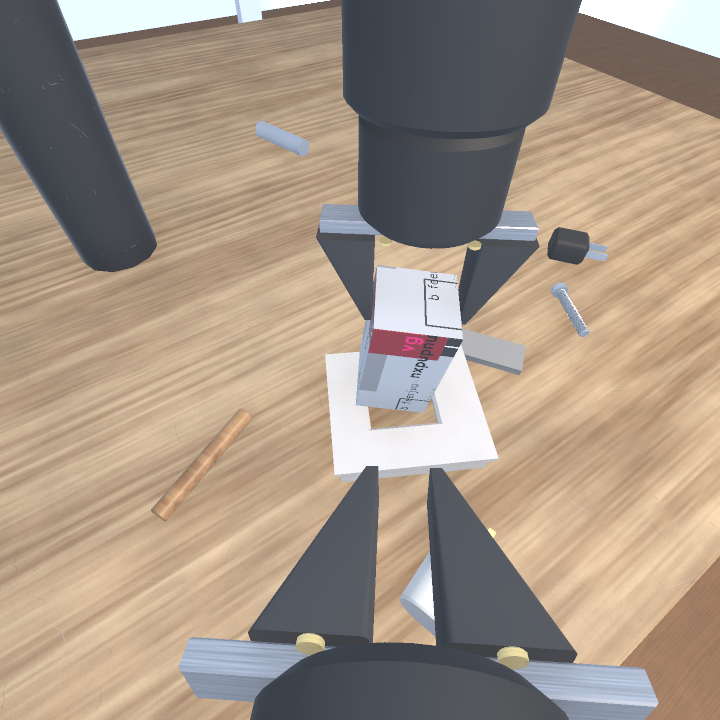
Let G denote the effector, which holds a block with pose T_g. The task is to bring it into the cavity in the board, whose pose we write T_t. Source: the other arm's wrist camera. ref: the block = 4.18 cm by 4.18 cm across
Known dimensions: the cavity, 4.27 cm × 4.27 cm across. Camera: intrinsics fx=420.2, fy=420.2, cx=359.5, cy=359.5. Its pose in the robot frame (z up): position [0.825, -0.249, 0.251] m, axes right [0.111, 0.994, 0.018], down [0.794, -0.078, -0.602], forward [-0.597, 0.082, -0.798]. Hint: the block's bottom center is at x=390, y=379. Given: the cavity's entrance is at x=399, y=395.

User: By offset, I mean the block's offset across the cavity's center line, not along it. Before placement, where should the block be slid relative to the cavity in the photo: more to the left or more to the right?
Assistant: It should be slid more to the right.
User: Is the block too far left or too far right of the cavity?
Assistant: left
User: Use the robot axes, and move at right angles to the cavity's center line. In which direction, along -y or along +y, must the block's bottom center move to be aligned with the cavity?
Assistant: +y
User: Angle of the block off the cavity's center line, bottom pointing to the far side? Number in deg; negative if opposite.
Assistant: 3
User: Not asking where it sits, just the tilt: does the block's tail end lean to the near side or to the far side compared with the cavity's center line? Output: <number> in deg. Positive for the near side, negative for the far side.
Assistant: 3
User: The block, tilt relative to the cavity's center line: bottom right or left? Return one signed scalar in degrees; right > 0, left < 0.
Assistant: -6
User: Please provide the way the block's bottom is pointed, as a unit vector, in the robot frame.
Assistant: [-0.08, -0.09, -0.99]
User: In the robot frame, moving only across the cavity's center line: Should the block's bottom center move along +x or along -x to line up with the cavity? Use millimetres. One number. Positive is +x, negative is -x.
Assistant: 5
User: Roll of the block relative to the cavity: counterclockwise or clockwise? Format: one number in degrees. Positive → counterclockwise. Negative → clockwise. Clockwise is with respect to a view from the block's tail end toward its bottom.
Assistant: -10
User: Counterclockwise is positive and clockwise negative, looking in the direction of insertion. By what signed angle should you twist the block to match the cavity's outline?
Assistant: +10°
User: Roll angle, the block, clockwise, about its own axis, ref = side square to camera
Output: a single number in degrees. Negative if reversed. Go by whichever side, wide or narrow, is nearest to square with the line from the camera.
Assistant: -15
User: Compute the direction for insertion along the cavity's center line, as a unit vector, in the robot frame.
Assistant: [0.00, 0.00, -1.00]
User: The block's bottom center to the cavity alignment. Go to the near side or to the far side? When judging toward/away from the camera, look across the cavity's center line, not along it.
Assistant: Near side
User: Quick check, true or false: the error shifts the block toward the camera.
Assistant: False
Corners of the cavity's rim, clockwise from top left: x=363, y=371, x=424, y=366, x=438, y=421, x=371, y=427
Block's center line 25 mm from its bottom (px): x=397, y=358
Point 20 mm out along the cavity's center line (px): x=402, y=378
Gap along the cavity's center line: 13 mm
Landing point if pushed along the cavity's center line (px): x=389, y=390
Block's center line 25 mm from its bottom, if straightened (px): x=393, y=355
